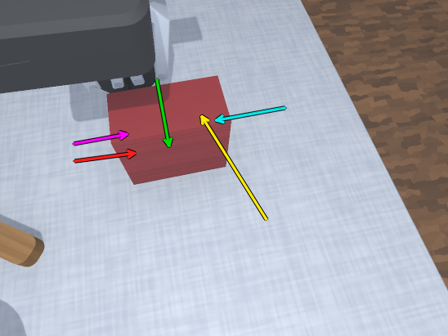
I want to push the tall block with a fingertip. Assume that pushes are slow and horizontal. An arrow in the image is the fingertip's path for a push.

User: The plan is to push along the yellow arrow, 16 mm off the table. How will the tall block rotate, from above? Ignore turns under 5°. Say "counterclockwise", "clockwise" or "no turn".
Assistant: counterclockwise
